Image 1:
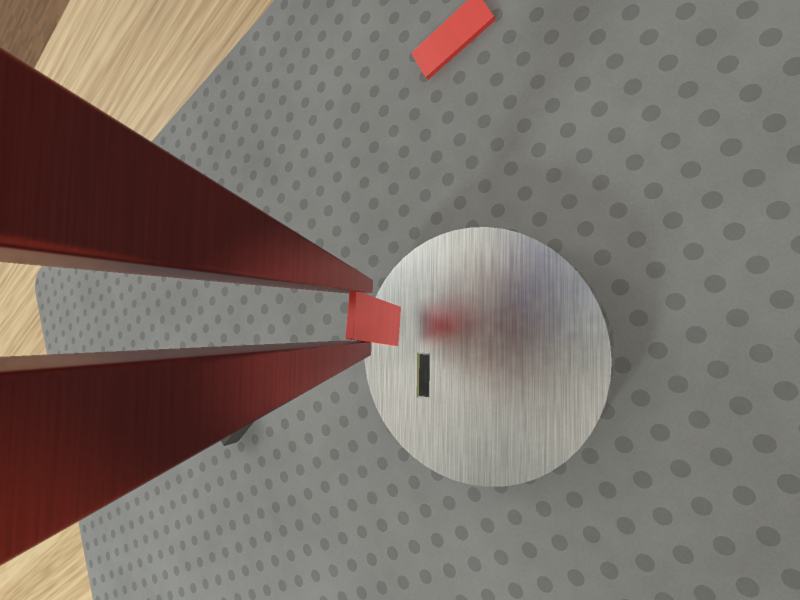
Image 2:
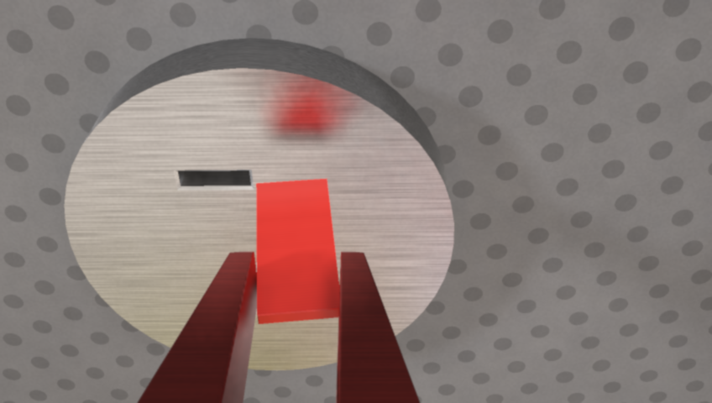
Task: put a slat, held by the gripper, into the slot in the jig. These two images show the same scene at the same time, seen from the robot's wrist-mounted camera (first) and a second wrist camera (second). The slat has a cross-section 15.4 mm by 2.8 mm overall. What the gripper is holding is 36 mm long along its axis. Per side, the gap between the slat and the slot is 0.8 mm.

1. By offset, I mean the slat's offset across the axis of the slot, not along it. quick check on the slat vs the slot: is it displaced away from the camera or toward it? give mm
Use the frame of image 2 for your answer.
toward the camera, 11.3 mm
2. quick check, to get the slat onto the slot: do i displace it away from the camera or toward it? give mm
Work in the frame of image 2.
away from the camera, 11.3 mm
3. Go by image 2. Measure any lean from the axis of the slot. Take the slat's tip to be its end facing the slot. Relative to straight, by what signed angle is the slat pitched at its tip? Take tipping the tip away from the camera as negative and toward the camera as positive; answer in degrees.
+4.6°
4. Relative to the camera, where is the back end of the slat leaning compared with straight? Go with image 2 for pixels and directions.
Away from the camera
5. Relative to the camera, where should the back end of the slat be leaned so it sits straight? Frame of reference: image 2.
Toward the camera
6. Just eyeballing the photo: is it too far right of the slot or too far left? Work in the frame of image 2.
It's too far right.
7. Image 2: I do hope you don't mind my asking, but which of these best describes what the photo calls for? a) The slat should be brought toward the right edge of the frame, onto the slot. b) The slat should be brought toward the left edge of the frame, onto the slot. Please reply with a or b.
b
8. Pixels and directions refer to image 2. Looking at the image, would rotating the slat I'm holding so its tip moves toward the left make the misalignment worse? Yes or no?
Yes
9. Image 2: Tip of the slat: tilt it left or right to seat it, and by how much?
Right by 7.7°
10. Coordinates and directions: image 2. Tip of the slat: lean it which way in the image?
Right
